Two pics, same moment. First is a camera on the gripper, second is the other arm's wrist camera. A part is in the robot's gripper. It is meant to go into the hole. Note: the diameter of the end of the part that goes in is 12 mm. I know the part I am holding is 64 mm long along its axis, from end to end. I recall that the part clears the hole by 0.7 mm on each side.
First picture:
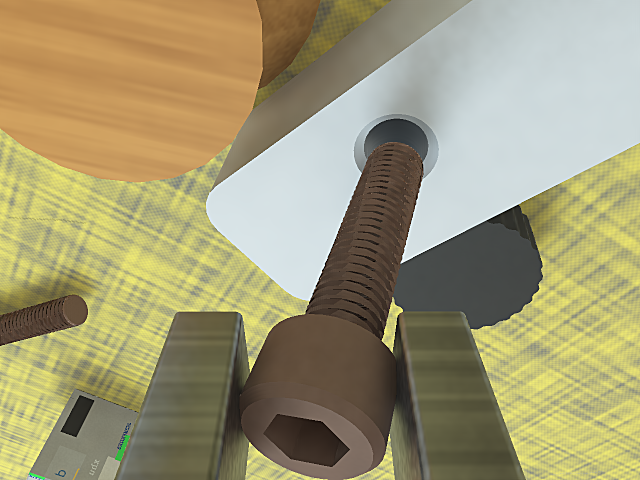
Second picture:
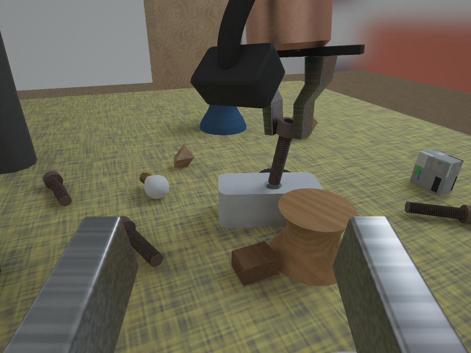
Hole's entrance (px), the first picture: (395, 152)
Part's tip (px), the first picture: (395, 166)
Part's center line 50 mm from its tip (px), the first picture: (335, 350)
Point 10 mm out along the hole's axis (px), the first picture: (395, 179)
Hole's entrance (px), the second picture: (272, 184)
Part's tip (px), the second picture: (273, 182)
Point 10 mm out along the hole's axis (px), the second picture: (273, 175)
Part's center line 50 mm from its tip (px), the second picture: (285, 135)
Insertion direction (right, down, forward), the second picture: [-0.01, 0.88, 0.47]
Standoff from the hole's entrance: 1.9 mm
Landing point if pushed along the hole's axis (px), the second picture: (273, 183)
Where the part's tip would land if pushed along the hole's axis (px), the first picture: (395, 161)

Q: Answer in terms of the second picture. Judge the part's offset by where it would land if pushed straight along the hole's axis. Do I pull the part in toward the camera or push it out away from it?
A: Pull it in toward the camera, 1.9 mm.

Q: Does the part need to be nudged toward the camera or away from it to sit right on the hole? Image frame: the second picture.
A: Toward it

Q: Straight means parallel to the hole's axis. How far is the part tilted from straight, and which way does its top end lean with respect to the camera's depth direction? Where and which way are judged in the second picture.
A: 5 degrees, top end toward the camera

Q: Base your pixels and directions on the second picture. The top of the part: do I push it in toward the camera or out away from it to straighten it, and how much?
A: Out away from the camera, 5 degrees
